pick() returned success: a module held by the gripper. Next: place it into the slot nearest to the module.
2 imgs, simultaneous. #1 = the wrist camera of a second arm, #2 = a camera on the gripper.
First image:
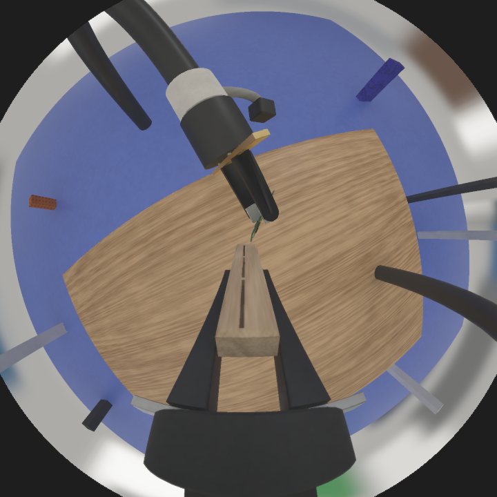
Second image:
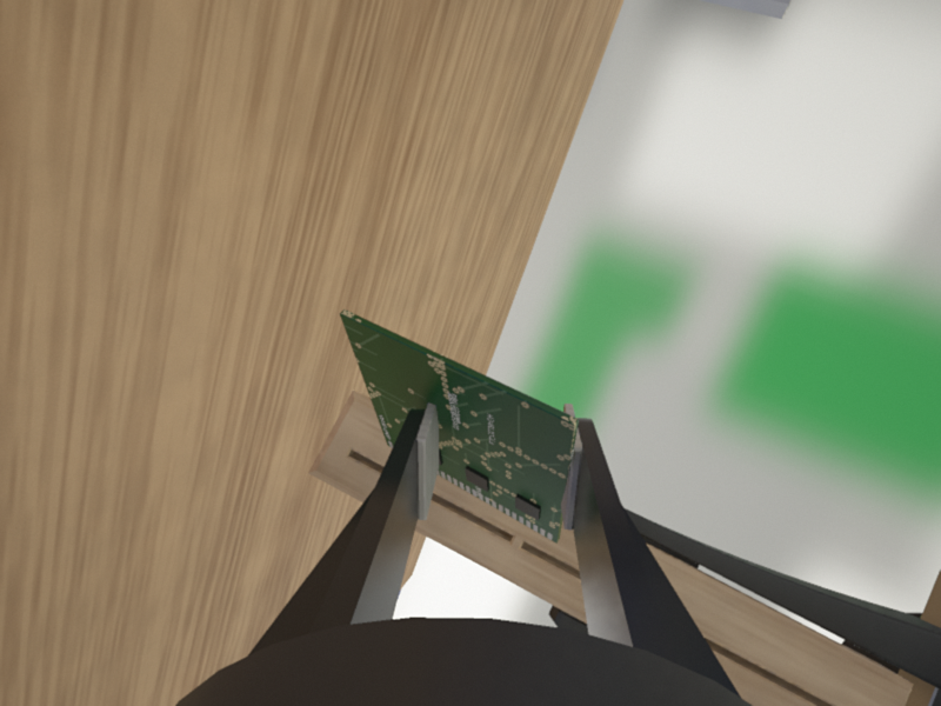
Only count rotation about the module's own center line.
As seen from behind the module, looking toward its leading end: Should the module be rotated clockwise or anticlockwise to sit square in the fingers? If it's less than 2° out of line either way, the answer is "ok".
Anticlockwise
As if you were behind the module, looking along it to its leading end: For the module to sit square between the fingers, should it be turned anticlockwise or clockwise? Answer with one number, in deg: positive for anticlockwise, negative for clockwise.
+29
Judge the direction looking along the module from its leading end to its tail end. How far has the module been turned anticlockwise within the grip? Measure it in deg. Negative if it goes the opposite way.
+29
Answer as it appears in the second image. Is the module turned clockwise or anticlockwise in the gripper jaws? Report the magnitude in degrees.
Clockwise, 29°
